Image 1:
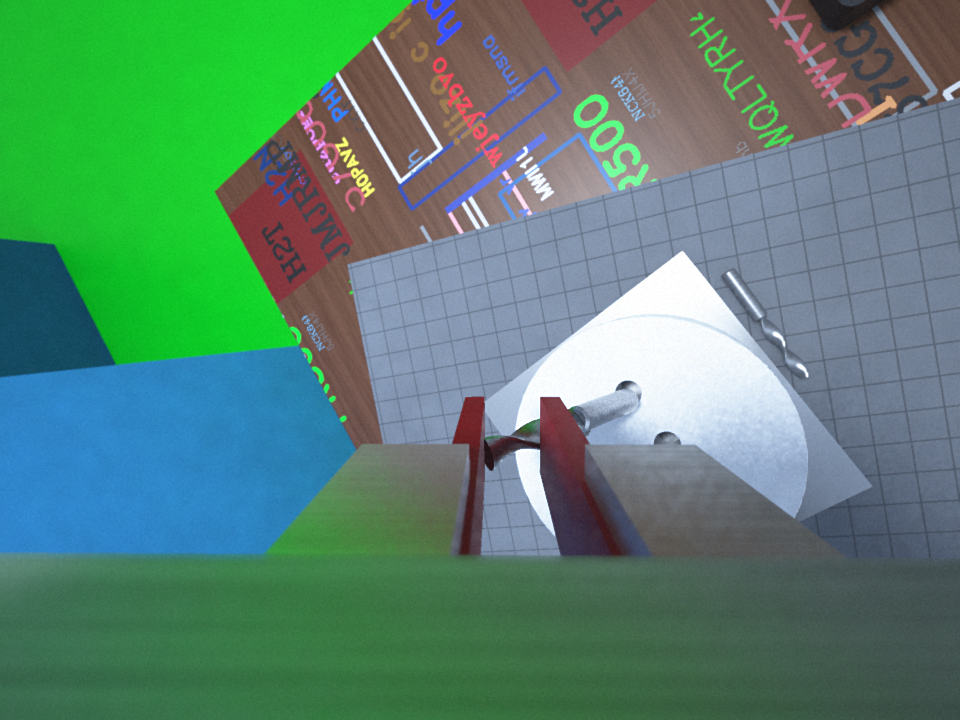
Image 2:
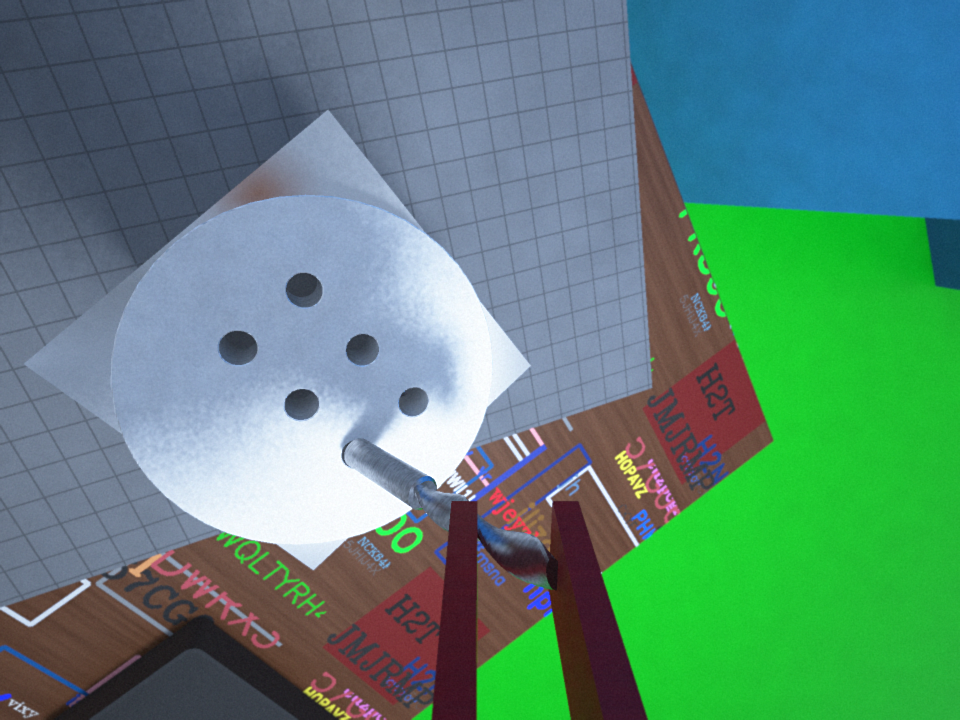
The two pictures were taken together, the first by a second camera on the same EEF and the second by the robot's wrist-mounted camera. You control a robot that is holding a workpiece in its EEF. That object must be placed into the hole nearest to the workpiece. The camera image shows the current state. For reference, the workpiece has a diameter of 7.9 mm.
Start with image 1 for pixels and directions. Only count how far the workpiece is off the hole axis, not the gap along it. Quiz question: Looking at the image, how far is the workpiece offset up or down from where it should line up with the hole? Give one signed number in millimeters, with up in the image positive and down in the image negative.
-2 mm

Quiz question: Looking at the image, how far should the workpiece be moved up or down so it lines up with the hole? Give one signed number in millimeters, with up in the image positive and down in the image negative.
+2 mm

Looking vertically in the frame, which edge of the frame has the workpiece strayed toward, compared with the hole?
The bottom edge

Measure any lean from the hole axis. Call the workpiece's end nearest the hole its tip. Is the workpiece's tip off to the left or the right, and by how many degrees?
The right, 21.3°

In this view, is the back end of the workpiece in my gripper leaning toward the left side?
Yes

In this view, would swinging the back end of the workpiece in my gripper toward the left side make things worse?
Yes
